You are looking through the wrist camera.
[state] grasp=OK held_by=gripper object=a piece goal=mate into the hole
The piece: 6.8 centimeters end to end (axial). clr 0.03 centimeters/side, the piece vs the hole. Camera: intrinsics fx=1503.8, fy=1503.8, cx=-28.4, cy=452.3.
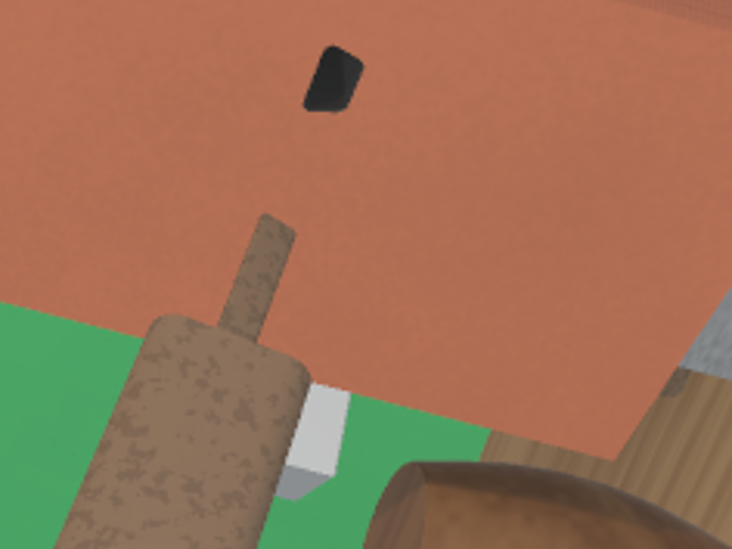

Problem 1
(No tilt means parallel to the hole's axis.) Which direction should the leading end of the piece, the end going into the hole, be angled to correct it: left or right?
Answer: left
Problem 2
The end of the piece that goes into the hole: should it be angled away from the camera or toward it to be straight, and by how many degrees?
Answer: Away from the camera, 8°
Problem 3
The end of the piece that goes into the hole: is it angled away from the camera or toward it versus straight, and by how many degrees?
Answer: Toward the camera, 8°
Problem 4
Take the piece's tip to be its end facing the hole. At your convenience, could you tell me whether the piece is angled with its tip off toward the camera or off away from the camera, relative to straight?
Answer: Toward
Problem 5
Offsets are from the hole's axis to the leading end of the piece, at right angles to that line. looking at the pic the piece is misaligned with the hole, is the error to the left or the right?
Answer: to the left
